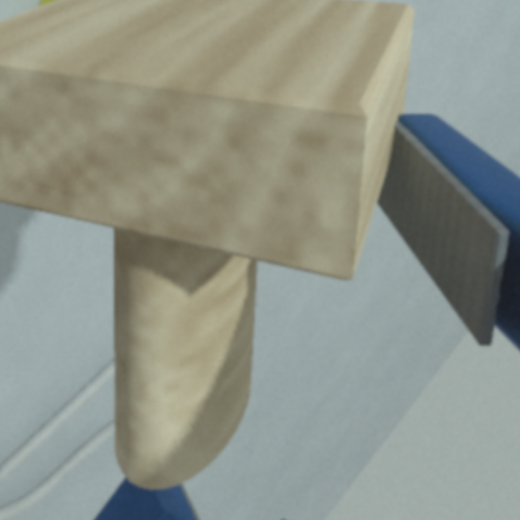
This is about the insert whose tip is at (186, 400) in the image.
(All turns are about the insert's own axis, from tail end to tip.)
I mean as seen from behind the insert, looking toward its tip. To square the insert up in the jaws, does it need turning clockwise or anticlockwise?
anticlockwise

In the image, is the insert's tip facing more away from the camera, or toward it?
away

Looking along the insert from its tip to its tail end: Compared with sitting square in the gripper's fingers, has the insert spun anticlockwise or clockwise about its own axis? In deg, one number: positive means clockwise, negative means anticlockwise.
-25.3

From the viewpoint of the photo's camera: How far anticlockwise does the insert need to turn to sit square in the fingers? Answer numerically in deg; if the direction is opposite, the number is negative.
25.3
